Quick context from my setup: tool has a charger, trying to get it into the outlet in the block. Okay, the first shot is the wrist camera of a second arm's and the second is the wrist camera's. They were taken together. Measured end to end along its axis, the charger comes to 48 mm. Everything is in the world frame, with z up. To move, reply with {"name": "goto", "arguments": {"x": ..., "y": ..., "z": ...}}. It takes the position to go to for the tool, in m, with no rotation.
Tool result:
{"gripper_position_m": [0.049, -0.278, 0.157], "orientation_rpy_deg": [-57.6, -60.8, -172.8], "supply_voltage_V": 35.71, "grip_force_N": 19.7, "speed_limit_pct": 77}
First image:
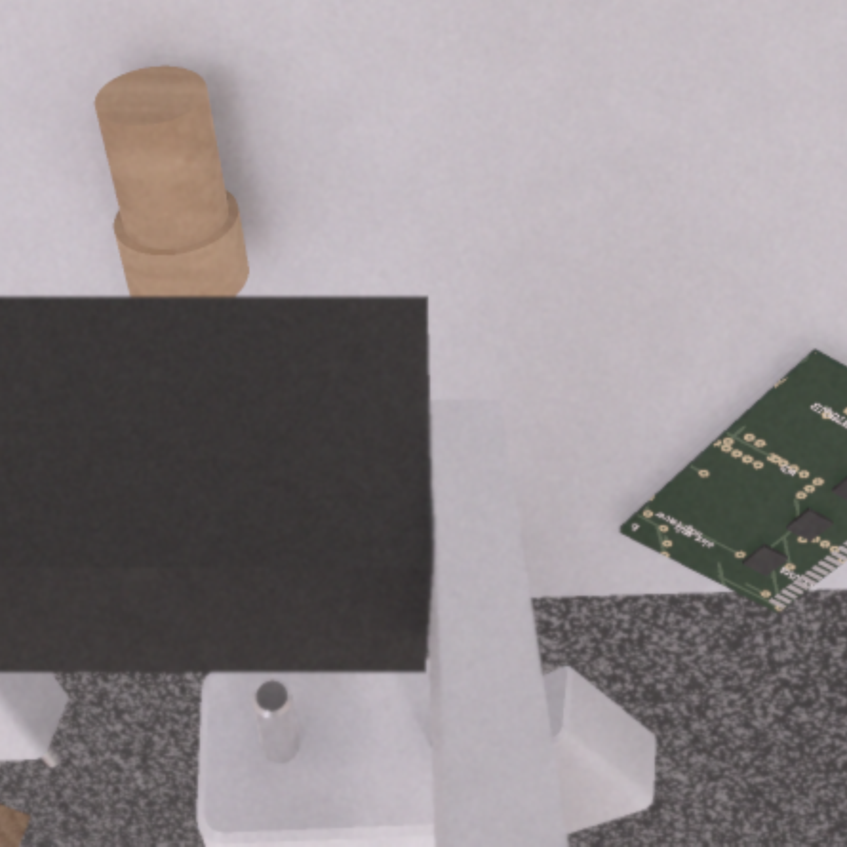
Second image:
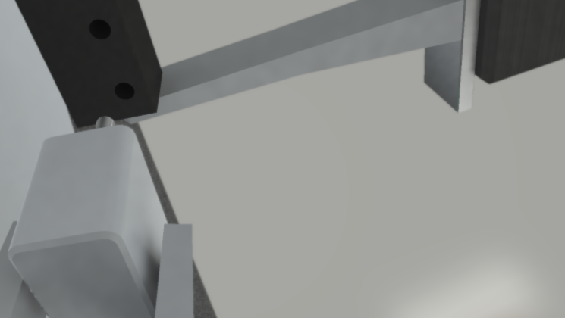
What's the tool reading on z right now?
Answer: 0.157 m
